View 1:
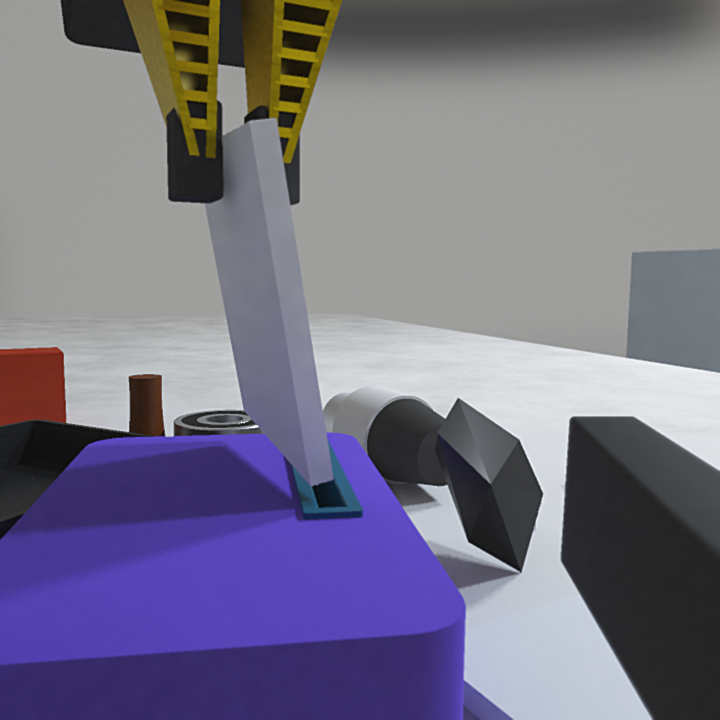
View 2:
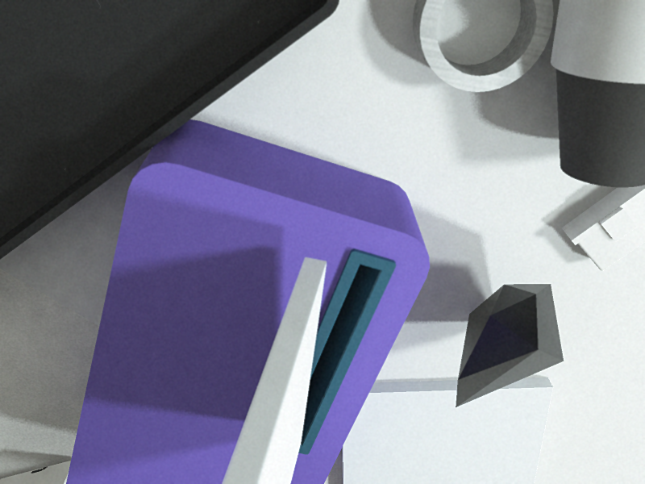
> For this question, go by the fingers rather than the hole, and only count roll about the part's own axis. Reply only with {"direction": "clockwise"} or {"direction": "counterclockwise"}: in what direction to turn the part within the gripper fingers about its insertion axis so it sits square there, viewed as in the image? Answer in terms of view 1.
{"direction": "counterclockwise"}
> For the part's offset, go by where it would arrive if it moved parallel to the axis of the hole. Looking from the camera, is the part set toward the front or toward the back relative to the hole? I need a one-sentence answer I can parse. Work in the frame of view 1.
It is set toward the back.
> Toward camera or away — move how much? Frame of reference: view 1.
2.8 mm toward the camera.
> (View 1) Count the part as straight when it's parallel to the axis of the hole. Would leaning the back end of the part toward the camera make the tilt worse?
Yes
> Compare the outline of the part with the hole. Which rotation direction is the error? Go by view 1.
Counterclockwise
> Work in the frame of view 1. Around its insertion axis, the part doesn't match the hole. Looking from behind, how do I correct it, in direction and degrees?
Clockwise by 12°
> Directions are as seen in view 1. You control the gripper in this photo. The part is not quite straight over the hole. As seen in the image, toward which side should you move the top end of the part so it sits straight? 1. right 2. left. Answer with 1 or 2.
1
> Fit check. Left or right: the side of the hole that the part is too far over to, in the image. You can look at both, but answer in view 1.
Left
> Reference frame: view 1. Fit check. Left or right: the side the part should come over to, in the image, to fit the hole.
Right
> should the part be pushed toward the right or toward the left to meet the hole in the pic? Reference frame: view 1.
toward the right
